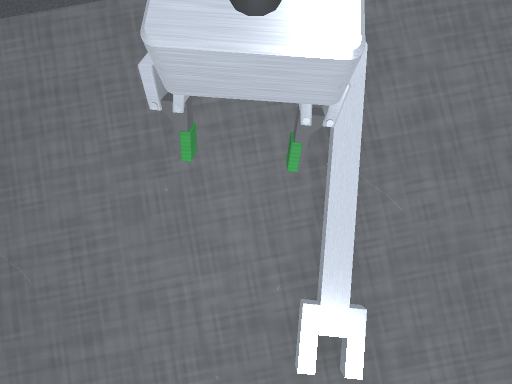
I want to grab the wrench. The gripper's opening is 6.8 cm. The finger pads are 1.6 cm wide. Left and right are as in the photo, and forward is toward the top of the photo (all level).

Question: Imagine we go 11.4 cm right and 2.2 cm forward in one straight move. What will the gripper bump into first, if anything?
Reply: Nothing
